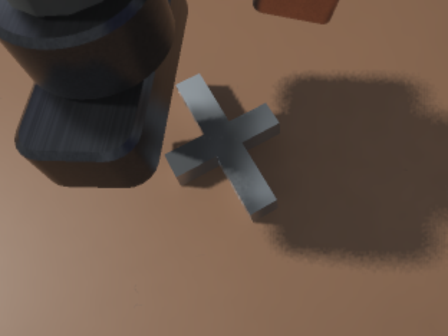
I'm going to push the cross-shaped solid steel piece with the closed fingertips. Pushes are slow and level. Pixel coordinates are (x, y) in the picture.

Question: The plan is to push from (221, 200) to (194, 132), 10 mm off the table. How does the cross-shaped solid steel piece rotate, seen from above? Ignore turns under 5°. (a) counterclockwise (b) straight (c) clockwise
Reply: c

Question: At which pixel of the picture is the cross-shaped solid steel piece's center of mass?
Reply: (224, 143)
